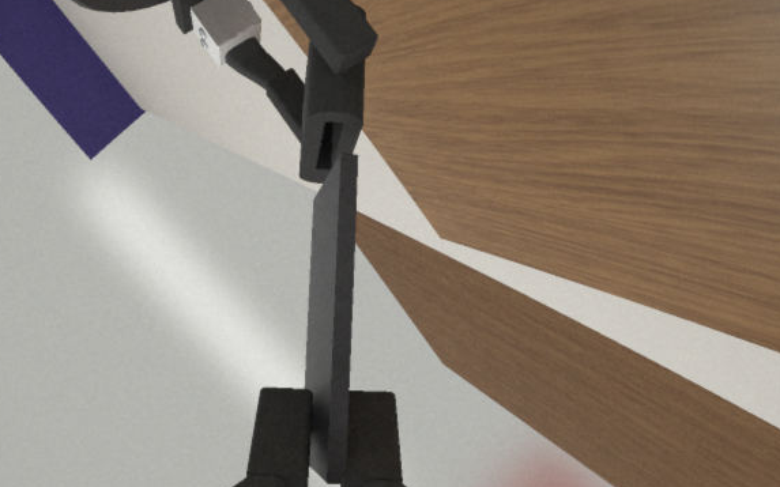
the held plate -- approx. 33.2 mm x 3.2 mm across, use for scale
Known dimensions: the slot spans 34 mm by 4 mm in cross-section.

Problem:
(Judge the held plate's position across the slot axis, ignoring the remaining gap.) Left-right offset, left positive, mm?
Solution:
-1.4 mm

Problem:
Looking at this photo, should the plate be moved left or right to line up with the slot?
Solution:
It should be moved left.

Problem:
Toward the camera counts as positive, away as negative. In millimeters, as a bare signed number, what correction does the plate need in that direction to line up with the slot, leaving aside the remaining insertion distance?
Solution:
-20.6
